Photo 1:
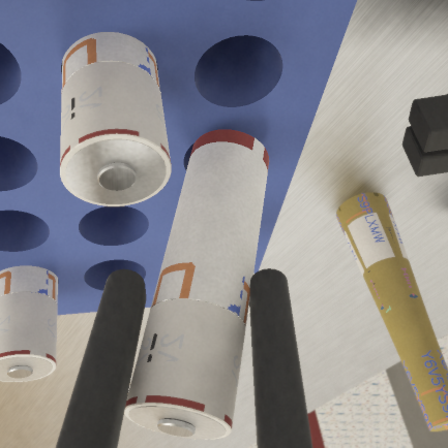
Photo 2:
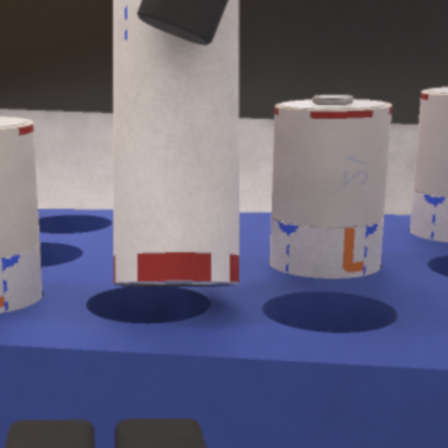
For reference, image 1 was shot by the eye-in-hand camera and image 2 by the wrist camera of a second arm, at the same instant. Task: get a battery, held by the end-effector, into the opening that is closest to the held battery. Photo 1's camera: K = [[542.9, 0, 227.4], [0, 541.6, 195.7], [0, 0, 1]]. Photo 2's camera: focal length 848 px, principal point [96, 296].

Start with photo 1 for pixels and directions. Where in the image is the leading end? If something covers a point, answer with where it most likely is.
[230, 156]
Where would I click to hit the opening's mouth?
[221, 158]
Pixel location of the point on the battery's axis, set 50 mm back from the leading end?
[196, 327]
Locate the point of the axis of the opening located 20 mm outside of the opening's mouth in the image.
[234, 215]
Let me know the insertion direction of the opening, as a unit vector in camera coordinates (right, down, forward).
[-0.17, -0.78, 0.61]
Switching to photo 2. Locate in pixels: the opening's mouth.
[148, 303]
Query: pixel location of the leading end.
[175, 285]
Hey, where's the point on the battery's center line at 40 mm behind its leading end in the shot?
[175, 48]
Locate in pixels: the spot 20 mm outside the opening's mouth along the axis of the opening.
[147, 187]
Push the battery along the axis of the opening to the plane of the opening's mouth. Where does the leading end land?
[175, 306]
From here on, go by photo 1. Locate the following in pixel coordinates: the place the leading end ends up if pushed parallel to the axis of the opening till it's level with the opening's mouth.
[228, 146]
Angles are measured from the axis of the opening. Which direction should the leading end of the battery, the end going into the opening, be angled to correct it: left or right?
left
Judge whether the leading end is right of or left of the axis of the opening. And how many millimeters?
right, 3 mm
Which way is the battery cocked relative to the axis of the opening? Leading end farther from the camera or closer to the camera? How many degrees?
farther, 3°
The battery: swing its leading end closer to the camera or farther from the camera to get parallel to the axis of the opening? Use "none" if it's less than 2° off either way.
closer
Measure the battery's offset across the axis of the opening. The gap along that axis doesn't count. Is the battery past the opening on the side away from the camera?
No
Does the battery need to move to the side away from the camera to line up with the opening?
Yes
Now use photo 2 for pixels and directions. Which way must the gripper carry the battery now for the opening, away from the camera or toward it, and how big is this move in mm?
Away from the camera, 2 mm.
